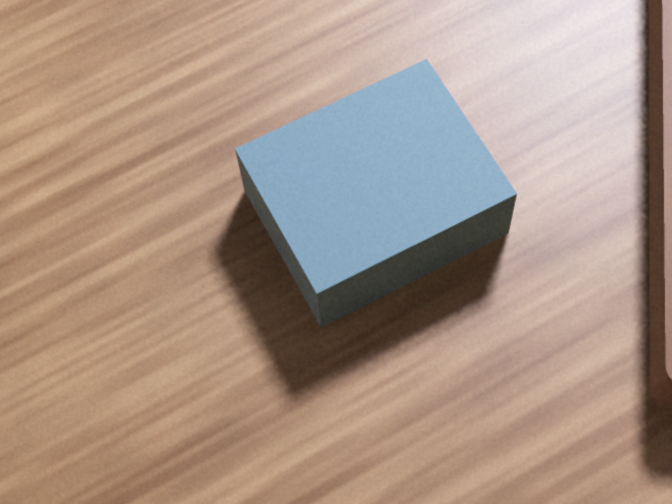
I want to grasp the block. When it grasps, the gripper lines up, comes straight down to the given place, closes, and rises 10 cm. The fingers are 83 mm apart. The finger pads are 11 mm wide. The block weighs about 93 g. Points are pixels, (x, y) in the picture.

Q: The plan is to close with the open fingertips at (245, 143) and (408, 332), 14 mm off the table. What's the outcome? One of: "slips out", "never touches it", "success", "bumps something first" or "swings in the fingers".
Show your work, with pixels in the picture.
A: Way in: clear.
The fingers overlap it by 14 mm from their tips.
Width at the pads: 55 mm
Once gripped, the pads press on it about 5° from head-on.
Weight: about 93 g
Center of mass: (374, 191), 22 mm horizontally from the middle of where it's gripped
The pads can hold that.
Answer: success
